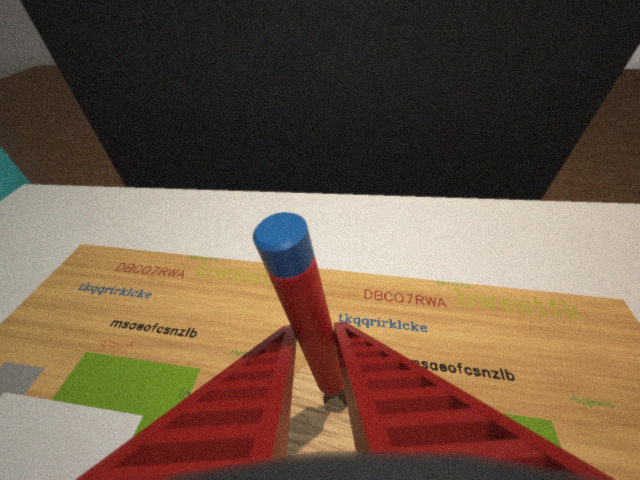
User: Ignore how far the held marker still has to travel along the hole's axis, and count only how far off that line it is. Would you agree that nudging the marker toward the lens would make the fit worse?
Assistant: Yes
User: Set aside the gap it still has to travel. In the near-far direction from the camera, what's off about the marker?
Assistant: It's too near the camera.
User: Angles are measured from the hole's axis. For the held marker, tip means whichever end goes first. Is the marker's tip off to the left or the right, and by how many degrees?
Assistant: The right, 8°
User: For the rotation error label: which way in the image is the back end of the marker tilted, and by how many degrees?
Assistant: Left, 8°
